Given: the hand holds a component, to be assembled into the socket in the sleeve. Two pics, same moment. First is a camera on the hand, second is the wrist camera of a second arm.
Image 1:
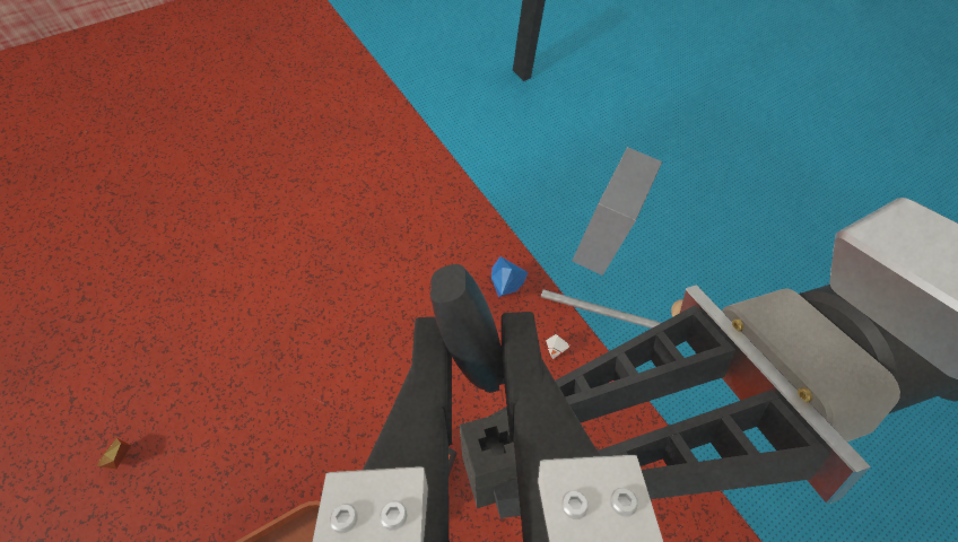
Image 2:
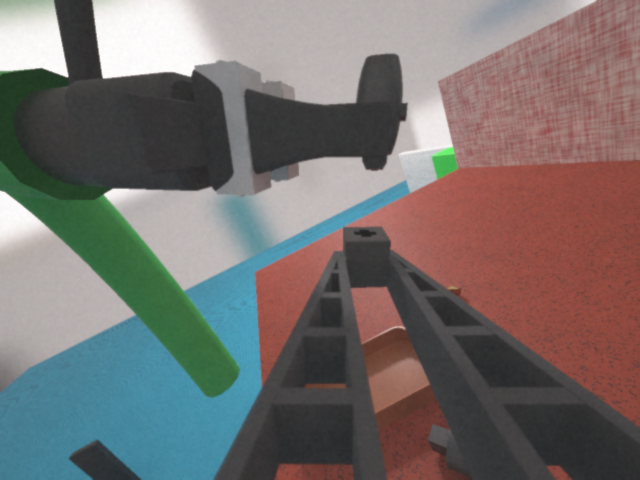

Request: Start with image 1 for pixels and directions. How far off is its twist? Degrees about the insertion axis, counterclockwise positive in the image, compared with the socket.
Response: -14
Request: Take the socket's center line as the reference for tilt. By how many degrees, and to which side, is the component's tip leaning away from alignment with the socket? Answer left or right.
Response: 15 degrees, right
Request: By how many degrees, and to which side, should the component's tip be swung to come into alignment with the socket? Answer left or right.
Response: 15 degrees, left
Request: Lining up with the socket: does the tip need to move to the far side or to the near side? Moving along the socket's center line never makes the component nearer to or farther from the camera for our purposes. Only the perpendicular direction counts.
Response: near side
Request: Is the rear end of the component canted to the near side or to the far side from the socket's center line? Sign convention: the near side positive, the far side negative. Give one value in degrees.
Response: 1
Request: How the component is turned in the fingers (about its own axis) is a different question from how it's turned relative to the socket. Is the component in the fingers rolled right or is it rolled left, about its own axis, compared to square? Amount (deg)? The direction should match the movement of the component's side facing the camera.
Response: 0 degrees
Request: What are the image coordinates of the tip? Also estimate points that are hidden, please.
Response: (494, 382)
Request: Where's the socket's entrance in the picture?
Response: (494, 440)
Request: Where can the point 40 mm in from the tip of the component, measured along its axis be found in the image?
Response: (449, 286)
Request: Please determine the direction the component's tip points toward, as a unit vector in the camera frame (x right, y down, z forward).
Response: [0.29, 0.72, 0.63]
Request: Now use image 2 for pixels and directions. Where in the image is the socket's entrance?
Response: (365, 233)
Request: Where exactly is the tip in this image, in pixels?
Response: (374, 169)
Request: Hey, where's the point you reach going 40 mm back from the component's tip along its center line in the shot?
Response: (381, 64)
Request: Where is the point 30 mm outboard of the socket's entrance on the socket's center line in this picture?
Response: (368, 164)
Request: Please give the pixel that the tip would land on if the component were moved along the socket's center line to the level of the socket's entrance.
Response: (370, 233)
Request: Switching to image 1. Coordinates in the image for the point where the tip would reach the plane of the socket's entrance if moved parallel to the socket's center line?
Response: (494, 434)
